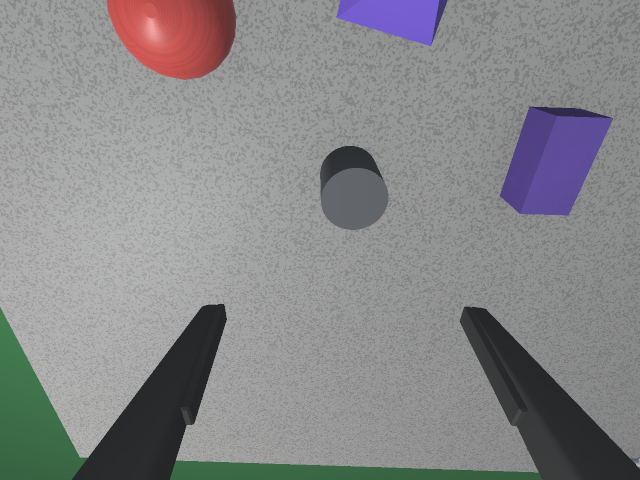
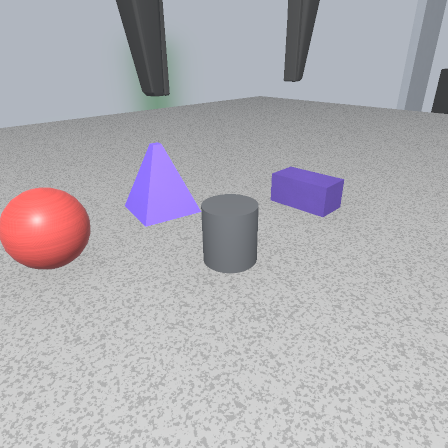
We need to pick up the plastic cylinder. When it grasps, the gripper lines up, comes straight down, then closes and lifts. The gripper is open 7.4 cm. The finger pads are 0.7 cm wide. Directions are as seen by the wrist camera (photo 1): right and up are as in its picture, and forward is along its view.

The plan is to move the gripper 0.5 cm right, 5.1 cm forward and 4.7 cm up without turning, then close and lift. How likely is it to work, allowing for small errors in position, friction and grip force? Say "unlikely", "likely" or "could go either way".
likely

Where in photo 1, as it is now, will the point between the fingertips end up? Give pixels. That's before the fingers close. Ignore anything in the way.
(347, 187)

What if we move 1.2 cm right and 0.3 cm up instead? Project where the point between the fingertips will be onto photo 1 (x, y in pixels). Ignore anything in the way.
(383, 303)

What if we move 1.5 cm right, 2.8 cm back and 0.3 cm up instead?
(417, 324)

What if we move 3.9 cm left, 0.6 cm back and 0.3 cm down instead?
(213, 325)

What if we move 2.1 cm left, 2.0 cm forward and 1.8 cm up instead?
(283, 253)
